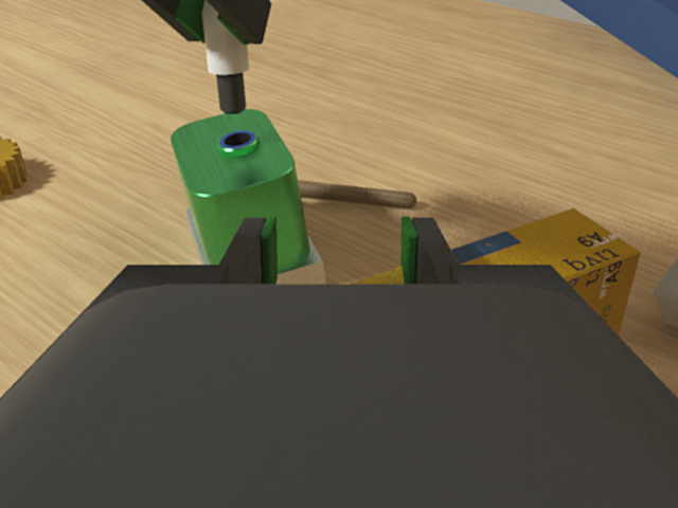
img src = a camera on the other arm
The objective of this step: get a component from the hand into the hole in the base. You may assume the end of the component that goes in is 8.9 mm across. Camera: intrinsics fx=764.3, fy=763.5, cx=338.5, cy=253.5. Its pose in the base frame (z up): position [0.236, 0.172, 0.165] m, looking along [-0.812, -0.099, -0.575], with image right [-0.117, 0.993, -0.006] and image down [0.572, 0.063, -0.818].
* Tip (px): (233, 112)
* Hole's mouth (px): (237, 139)
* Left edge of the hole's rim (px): (223, 142)
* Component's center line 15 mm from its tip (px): (228, 66)
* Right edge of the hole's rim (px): (251, 136)
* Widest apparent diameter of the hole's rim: 28 px
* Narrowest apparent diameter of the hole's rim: 13 px
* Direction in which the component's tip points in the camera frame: [0.04, 0.90, 0.43]
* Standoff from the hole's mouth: 10.2 mm
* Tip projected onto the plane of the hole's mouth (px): (239, 138)
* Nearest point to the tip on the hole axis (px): (231, 112)
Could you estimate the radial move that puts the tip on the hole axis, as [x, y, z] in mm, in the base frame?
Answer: [0.4, -0.6, -0.1]
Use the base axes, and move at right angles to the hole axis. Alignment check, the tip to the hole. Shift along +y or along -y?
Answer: -y
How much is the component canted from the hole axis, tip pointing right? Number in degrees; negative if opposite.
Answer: -7
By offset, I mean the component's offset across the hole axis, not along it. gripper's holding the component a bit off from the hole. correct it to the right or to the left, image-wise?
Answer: to the left
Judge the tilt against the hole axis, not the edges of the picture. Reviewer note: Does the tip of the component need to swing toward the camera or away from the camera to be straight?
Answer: The tip needs to swing 11° away from the camera.
